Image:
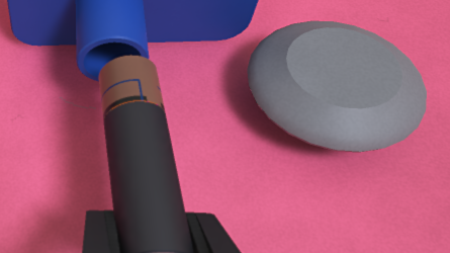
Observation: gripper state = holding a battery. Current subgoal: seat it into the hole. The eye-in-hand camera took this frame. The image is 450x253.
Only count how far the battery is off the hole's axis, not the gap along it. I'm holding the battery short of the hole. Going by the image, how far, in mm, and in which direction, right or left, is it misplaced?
3.5 mm, right

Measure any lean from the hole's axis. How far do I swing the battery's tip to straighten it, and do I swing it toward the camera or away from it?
3°, toward the camera

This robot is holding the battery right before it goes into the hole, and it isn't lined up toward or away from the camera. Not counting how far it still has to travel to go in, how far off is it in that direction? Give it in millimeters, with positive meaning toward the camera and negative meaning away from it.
+3.8 mm

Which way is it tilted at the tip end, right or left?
left

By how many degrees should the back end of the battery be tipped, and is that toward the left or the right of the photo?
3°, toward the left.

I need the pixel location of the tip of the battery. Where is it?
(127, 74)

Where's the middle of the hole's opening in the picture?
(112, 61)

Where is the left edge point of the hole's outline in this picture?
(83, 64)

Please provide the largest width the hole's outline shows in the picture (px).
58

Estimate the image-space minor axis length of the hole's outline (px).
37

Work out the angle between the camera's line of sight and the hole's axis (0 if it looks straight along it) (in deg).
50

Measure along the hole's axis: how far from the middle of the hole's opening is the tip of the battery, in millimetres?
7.7 mm

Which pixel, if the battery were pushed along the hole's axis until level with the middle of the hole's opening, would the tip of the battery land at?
(125, 50)

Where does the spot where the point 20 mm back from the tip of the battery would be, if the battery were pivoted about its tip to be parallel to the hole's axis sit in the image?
(133, 142)

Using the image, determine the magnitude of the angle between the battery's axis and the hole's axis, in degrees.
4
